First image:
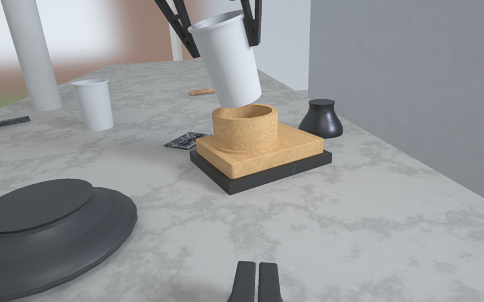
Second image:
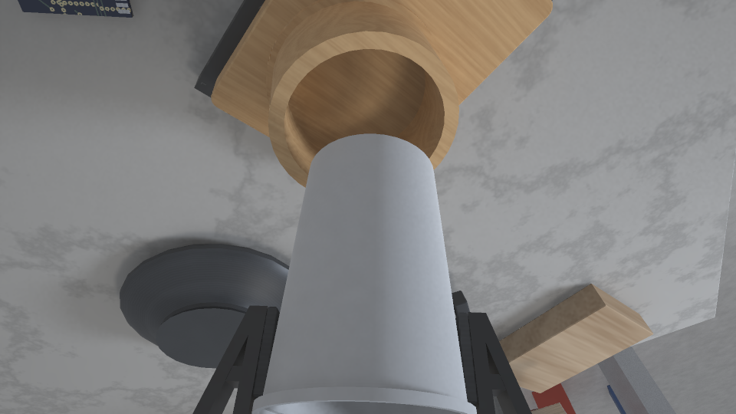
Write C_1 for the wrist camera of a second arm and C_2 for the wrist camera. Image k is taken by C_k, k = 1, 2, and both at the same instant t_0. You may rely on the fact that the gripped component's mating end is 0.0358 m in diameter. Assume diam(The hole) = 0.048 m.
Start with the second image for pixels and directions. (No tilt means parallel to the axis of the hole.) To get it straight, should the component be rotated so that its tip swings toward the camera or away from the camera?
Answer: Away from the camera

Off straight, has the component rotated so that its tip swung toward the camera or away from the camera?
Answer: Toward the camera

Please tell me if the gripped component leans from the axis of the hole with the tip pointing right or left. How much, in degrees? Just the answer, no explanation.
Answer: right, 11.1°

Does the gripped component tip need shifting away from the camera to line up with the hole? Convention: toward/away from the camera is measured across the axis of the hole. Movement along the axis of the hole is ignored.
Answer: no

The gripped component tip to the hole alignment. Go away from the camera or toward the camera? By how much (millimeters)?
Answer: toward, 8 mm
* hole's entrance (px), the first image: (244, 110)
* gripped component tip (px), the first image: (240, 98)
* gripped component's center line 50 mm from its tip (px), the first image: (222, 37)
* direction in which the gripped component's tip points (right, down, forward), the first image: [0.27, 0.82, 0.51]
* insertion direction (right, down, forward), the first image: [0.05, 0.93, 0.37]
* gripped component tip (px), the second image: (371, 178)
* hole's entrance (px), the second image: (365, 129)
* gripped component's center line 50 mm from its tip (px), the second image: (366, 354)
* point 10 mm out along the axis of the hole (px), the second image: (370, 148)
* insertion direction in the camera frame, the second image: [-0.13, -0.66, 0.74]
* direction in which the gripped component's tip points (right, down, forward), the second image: [0.03, -0.83, 0.56]
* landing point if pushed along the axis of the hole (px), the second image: (366, 153)
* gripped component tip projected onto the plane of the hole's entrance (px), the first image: (241, 113)
